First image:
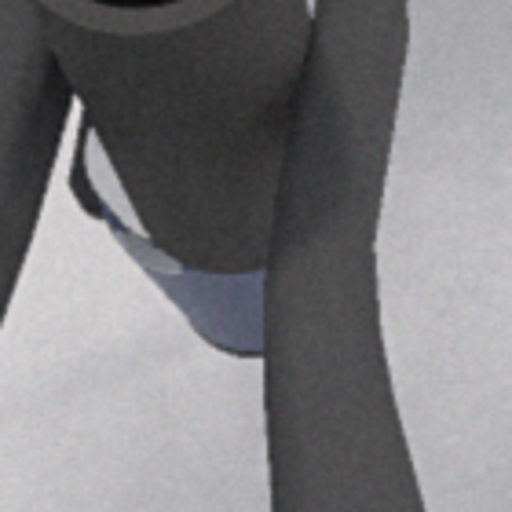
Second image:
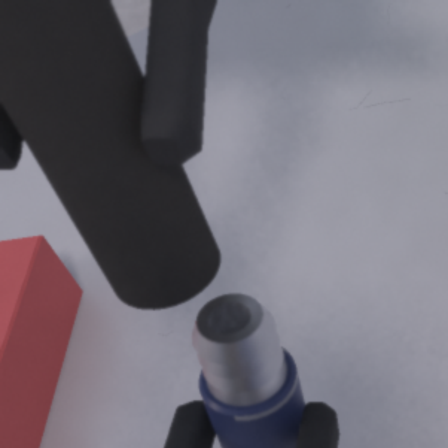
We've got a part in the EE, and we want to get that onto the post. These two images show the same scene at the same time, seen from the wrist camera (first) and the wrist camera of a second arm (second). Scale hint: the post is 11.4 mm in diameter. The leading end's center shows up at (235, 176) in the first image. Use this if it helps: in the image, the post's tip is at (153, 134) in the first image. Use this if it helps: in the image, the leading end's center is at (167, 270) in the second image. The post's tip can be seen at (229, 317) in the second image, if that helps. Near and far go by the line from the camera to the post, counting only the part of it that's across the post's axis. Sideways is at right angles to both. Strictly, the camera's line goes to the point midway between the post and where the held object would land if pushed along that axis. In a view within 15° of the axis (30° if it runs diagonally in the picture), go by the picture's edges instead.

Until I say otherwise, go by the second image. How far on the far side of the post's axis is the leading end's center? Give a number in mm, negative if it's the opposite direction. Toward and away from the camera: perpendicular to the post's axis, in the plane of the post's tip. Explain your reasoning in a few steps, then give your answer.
The second image: leading end at (167, 270), post at (229, 317)
The first image: leading end at (235, 176), post at (153, 134)
Let g be the gap along the axis, d the offset away from the second image's camera, and s the offset to the right in the second image
s ≈ -5.6 mm
In the second image it looks 8.2 mm out along the axis: 0.68 g + 0.73 d + 0.02 s = 8.2
In the first image it looks -5.8 mm out along the axis: 0.38 g - 0.87 d + 0.32 s = -5.8
Solving: g = 5.0 mm, d = 6.8 mm
Final answer: 6.8
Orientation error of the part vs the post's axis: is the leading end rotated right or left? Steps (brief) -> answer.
Leading end at (167, 270)
30 mm back along its center line: (67, 75)
If it were straight, that would be at (94, 72)
The difference has a component of 26.8 px left
At about 9.89 px/mm, that's 26.8 / 9.89 = 2.7 mm
Its back end leans asin(2.7 / 30) = 5° that way, so its leading end points right
Final answer: right
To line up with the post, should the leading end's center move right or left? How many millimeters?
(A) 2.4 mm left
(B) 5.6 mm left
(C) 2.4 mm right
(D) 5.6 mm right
D
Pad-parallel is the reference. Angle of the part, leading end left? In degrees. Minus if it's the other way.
-6
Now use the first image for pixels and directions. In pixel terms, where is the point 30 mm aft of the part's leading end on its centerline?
(186, 30)
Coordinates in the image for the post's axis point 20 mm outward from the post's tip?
(84, 42)
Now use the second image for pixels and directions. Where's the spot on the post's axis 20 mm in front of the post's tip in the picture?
(194, 204)
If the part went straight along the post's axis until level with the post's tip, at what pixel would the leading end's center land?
(176, 295)
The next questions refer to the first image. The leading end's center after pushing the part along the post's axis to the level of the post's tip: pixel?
(248, 195)
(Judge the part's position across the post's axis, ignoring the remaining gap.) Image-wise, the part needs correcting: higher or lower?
Higher
